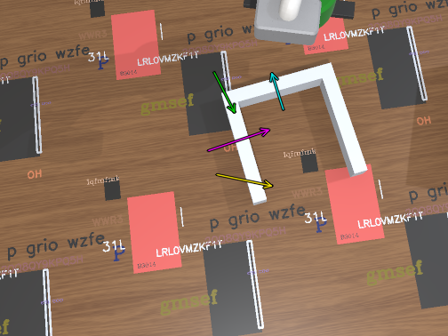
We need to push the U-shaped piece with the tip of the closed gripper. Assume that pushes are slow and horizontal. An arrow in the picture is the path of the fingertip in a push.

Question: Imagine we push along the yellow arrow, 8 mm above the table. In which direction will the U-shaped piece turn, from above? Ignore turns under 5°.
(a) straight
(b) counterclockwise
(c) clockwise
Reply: b
